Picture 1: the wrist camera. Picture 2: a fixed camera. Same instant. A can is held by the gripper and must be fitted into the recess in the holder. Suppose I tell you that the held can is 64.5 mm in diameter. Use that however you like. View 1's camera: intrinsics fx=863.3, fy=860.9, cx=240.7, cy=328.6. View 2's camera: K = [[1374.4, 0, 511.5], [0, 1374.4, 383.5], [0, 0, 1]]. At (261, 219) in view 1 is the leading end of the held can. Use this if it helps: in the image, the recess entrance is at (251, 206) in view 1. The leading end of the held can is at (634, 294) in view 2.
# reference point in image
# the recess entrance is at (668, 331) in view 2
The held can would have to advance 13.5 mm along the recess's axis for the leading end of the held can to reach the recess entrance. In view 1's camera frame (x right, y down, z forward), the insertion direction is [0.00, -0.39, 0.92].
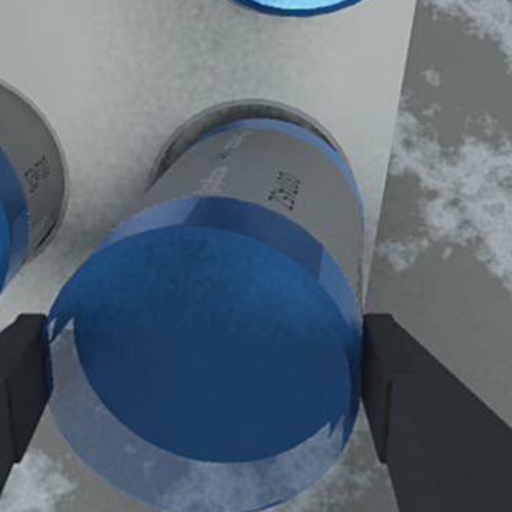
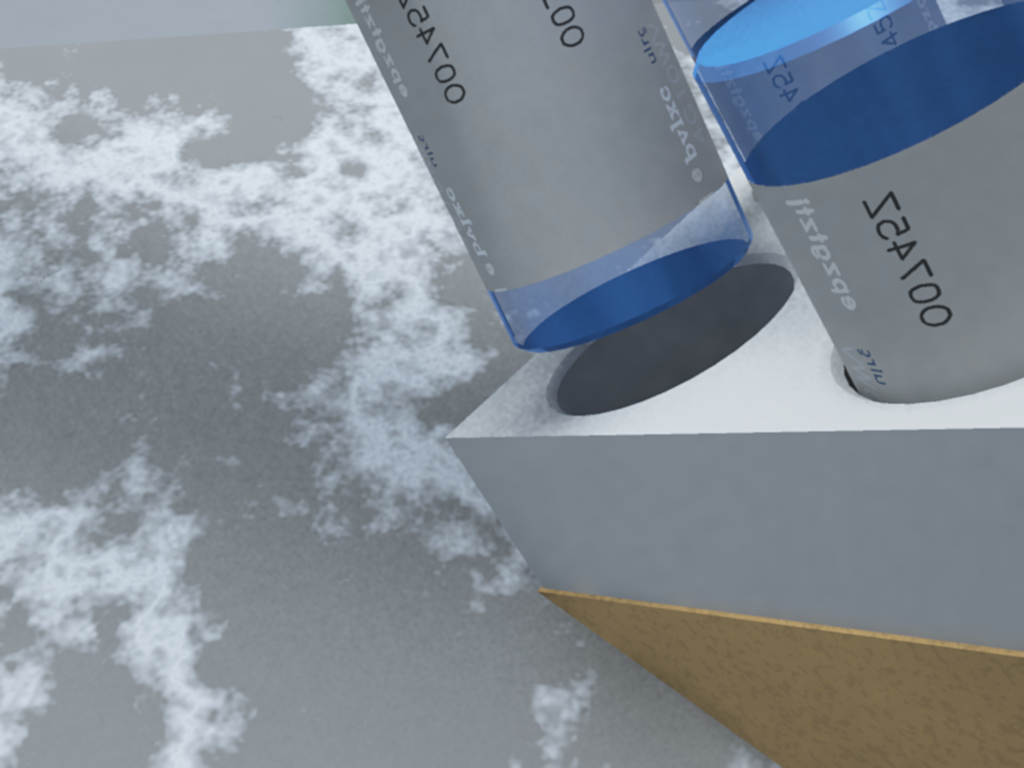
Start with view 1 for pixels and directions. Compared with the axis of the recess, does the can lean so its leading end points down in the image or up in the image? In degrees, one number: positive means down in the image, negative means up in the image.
-1
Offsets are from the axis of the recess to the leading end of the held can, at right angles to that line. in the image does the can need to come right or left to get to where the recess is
left
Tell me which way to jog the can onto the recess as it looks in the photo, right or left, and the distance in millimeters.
Left, 3.2 millimeters
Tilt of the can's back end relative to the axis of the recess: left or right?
left
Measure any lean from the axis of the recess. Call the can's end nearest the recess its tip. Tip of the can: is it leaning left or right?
Right.
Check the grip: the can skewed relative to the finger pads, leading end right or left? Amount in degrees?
right, 8°
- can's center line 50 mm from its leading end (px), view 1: (240, 272)
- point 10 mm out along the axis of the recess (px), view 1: (251, 214)
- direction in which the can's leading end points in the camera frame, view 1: [0.13, -0.40, 0.91]
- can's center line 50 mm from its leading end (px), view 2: (548, 107)
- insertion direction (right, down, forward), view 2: [0.50, 0.80, 0.32]
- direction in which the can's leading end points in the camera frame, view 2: [0.43, 0.87, 0.23]
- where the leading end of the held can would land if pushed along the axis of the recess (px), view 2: (659, 338)
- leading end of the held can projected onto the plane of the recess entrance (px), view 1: (260, 208)
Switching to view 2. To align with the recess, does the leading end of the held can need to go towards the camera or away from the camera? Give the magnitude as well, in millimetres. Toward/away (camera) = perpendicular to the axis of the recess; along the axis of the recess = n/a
away, 1.7 mm
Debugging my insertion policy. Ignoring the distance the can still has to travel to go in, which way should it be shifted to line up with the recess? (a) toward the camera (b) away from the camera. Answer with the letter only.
b
